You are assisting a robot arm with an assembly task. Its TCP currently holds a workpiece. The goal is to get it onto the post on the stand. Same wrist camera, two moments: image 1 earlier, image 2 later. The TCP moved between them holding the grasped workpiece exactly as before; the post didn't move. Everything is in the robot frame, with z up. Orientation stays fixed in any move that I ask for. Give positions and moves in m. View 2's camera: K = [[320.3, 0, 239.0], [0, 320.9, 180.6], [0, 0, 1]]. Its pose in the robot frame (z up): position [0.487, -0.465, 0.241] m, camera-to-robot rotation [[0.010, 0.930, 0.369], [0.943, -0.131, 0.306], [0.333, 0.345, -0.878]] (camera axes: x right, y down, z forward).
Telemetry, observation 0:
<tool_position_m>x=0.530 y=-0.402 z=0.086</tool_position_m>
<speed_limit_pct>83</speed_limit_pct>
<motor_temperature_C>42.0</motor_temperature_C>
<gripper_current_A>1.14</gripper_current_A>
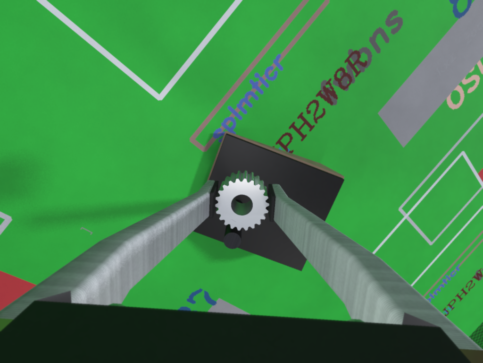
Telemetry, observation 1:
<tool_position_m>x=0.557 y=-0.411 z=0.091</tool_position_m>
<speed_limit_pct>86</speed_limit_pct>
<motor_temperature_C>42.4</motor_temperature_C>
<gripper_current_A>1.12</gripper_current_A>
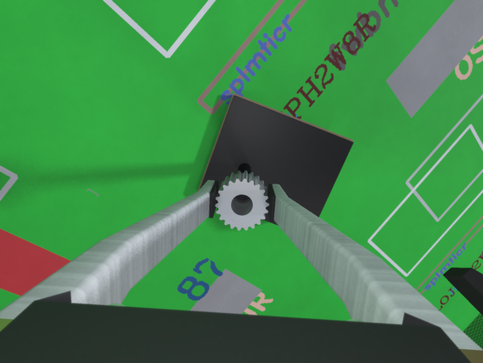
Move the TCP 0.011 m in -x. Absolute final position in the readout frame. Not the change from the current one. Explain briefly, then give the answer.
Now at x=0.557 y=-0.411 z=0.091
Move by x=-0.011 y=0.000 z=0.000
x: 0.557 - 0.011 = 0.546
y: -0.411 + 0.000 = -0.411
z: 0.091 + 0.000 = 0.091
So: x=0.546 y=-0.411 z=0.091
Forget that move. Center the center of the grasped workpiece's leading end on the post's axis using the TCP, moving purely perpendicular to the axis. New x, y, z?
x=0.557 y=-0.411 z=0.091
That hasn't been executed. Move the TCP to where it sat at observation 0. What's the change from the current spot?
x=-0.027 y=0.009 z=-0.005
